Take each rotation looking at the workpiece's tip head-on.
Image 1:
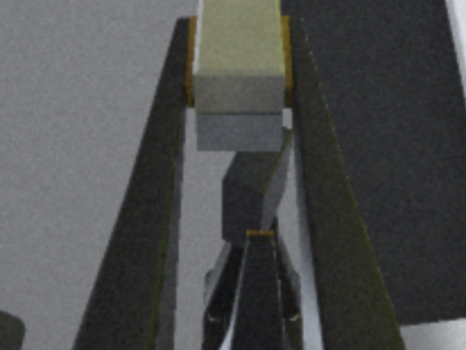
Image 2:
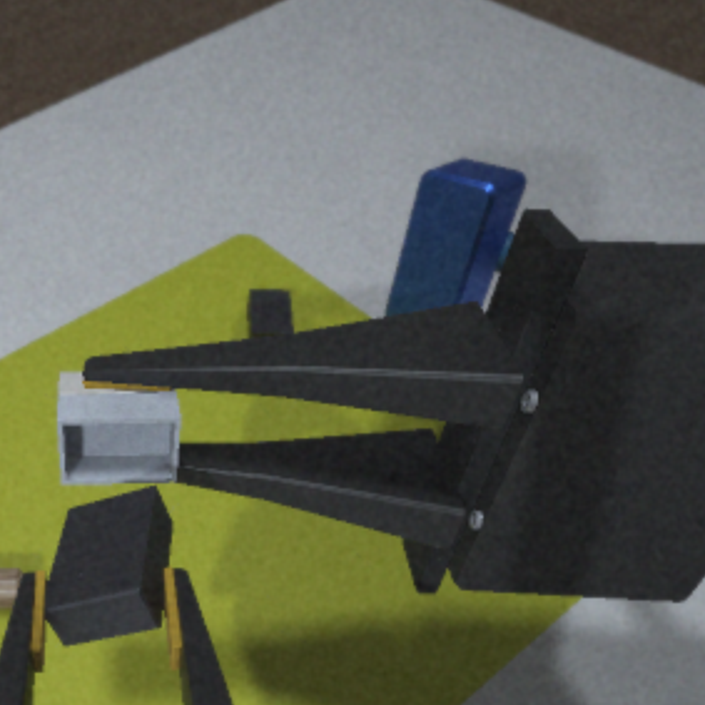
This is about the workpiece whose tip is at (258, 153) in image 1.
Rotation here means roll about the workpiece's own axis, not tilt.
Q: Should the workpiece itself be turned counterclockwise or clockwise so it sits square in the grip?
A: Counterclockwise
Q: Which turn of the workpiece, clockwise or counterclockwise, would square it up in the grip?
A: Counterclockwise
